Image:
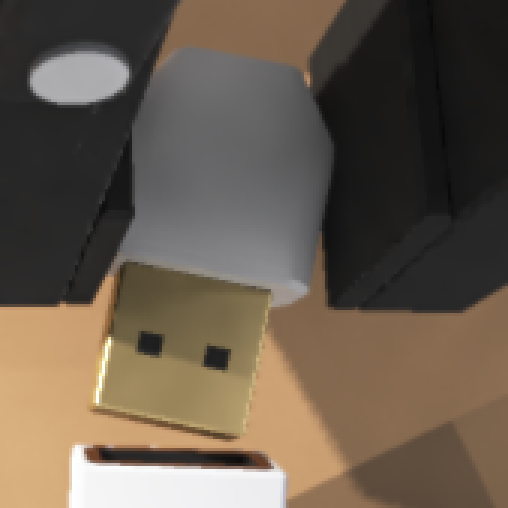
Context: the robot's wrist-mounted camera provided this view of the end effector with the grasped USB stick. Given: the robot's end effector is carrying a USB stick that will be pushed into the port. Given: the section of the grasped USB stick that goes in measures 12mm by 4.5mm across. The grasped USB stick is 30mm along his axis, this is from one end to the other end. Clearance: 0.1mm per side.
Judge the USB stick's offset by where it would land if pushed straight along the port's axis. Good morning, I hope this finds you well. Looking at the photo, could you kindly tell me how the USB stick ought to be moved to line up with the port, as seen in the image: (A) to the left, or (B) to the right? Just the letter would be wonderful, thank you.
B
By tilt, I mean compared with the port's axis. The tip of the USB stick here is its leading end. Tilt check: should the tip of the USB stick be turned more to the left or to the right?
right
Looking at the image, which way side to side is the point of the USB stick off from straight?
Left
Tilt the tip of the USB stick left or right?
Right
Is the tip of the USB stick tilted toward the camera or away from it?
toward
